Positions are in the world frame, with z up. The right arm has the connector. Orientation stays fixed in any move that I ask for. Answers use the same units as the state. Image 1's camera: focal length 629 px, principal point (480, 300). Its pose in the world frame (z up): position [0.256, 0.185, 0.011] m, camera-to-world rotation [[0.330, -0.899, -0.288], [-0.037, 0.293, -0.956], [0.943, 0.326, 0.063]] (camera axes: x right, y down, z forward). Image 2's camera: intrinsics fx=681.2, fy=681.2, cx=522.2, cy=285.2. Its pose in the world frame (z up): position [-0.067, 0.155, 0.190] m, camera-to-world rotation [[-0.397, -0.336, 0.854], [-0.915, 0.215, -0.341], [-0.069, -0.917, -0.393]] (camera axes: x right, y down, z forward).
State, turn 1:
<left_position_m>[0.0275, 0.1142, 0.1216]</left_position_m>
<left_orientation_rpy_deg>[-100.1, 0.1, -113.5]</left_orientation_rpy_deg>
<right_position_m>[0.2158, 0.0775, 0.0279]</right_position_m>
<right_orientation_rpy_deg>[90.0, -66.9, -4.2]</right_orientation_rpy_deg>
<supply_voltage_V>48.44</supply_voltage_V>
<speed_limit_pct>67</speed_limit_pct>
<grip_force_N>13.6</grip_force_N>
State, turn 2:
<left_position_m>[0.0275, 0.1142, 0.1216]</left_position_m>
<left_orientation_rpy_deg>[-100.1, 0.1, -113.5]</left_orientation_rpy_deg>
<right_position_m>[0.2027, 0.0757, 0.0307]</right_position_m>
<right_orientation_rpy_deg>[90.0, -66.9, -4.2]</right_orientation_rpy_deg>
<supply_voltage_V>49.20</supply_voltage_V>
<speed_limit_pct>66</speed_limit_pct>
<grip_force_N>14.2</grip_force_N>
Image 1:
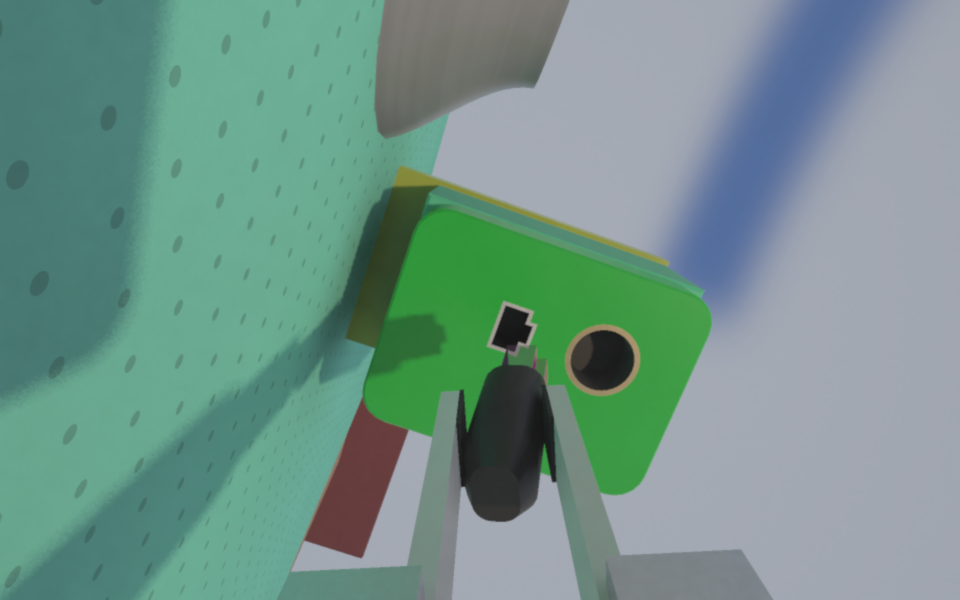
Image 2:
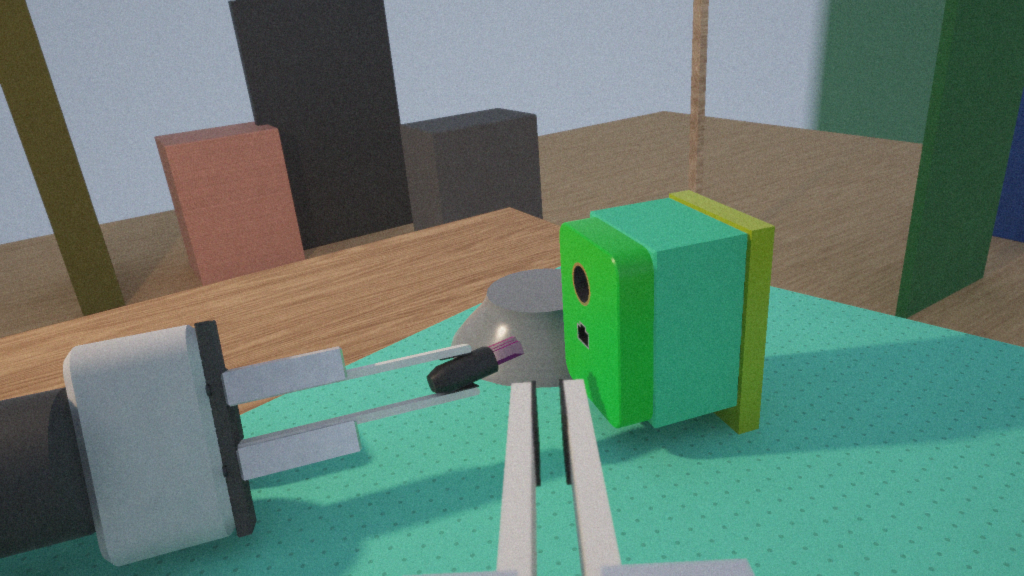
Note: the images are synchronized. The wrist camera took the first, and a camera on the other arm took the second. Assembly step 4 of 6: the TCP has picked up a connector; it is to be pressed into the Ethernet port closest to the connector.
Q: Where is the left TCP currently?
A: [0.0275, 0.1142, 0.1216]
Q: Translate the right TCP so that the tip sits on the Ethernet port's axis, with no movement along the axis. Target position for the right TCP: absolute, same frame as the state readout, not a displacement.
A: [0.2018, 0.0758, 0.0290]
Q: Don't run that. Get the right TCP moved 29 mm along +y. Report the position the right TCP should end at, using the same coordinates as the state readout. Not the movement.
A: [0.2027, 0.1047, 0.0307]
